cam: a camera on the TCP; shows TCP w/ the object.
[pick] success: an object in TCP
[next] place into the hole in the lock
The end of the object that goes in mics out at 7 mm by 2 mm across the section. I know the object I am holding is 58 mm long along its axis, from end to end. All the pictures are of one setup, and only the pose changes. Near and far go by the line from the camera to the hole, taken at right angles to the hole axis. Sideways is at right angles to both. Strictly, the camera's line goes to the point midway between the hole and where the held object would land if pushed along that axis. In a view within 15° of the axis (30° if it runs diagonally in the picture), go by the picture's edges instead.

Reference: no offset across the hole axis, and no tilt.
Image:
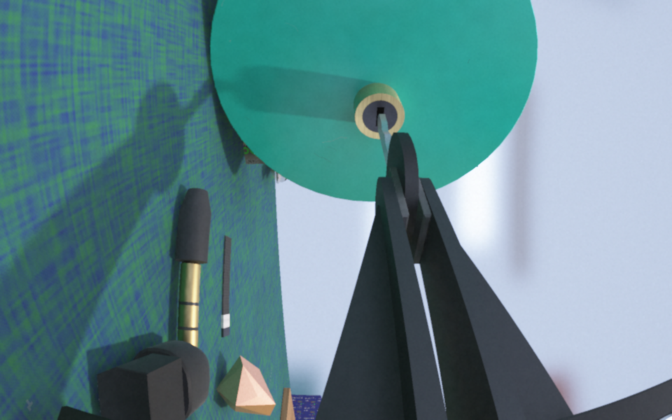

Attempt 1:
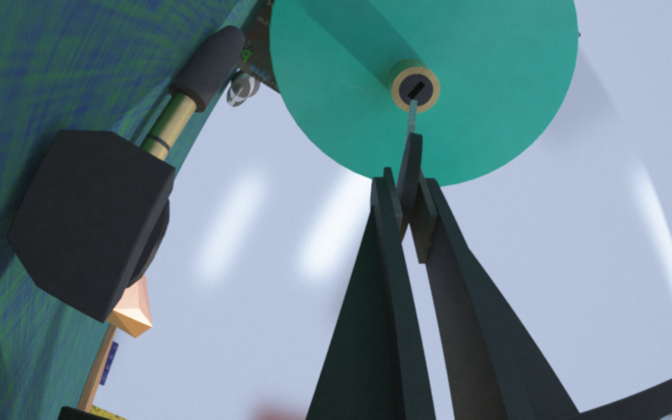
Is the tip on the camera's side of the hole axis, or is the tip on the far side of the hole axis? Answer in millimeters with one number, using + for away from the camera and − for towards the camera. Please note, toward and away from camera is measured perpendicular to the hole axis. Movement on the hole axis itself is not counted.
0.9

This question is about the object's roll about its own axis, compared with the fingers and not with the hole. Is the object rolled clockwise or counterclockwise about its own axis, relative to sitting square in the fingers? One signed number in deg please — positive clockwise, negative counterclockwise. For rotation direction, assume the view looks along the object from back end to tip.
3

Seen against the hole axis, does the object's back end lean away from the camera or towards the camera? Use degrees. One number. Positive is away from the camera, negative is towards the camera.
1

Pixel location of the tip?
(413, 103)

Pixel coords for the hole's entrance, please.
(416, 90)

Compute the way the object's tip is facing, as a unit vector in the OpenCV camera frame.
[0.21, -0.73, 0.66]

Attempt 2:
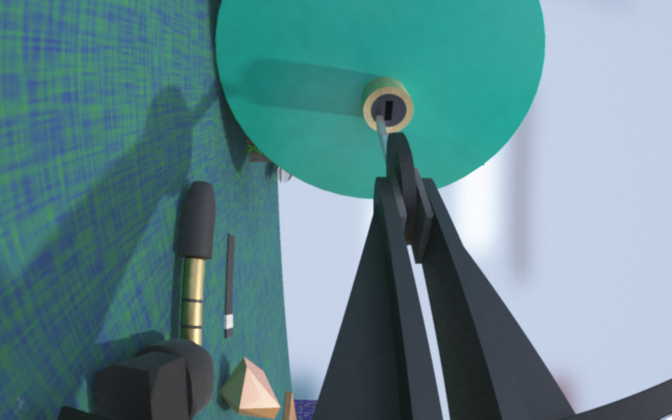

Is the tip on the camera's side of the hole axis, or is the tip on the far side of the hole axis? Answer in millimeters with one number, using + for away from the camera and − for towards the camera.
2.2

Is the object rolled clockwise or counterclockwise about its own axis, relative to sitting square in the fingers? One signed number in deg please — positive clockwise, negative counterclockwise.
-4

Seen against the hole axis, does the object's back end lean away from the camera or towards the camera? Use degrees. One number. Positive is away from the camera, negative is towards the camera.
0

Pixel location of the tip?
(378, 120)

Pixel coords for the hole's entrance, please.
(388, 110)

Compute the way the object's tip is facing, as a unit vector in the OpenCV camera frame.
[-0.02, -0.61, 0.79]
